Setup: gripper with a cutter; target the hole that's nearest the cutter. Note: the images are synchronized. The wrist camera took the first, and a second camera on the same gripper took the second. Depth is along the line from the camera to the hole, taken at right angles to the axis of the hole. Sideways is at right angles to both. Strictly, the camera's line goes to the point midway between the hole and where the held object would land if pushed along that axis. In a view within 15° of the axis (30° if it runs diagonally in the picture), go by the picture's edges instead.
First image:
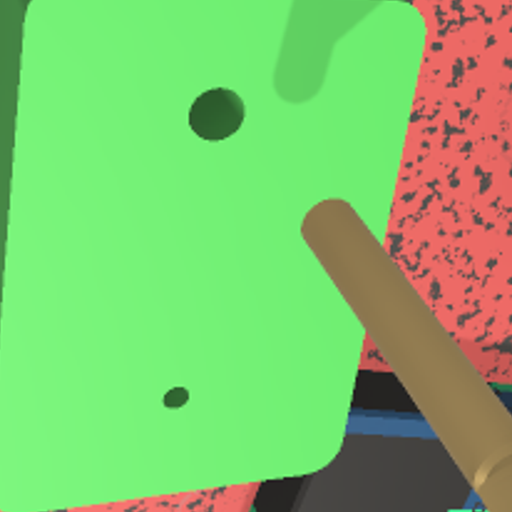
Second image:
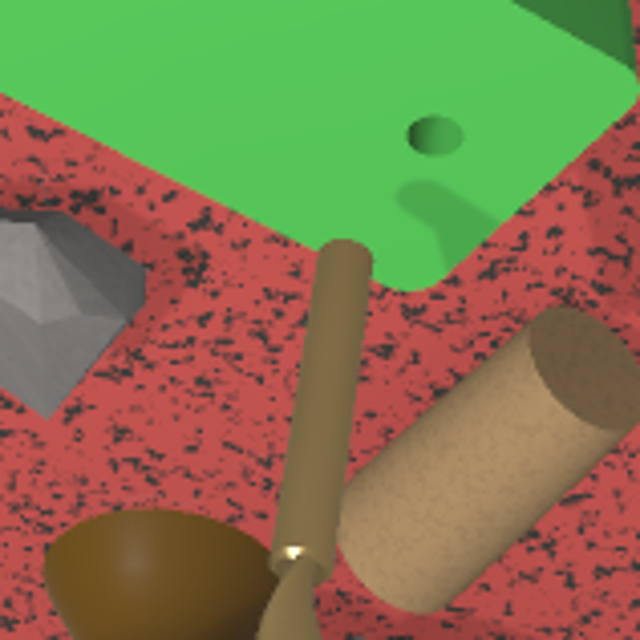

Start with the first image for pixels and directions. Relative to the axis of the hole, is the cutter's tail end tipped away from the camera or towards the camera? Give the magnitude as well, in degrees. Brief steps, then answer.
If it were straight, the cutter would be seen about 36° from end-on
It's seen about 40° from end-on
Its tail end leans 40 - 36 = 4° away from the camera, so its leading end points towards the camera
Answer: Away, 4 degrees
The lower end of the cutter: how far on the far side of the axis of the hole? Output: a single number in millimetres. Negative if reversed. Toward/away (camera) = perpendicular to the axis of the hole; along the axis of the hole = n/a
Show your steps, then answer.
The first image: leading end at (326, 220), hole at (217, 114)
The second image: leading end at (346, 254), hole at (435, 136)
Let g be the gap along the axis, d the offset away from the first image's camera, and s the offset to the right in the first image
s ≈ 2.2 mm
In the first image it looks 11.8 mm out along the axis: 0.48 g + 0.88 d - 0.02 s = 11.8
In the second image it looks 9.7 mm out along the axis: 0.7 g + 0.05 d + 0.71 s = 9.7
Solving: g = 11.1 mm, d = 7.4 mm
Answer: 7.4
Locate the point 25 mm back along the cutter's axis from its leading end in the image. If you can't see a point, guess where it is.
(470, 420)
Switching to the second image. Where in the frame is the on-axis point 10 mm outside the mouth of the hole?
(434, 222)
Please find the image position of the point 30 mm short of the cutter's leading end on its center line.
(300, 567)
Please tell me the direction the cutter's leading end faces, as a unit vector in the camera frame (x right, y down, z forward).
[0.14, -0.62, 0.77]
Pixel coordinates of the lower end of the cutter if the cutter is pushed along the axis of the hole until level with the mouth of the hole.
(351, 157)
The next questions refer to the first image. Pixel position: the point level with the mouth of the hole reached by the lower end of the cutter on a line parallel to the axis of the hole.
(281, 160)
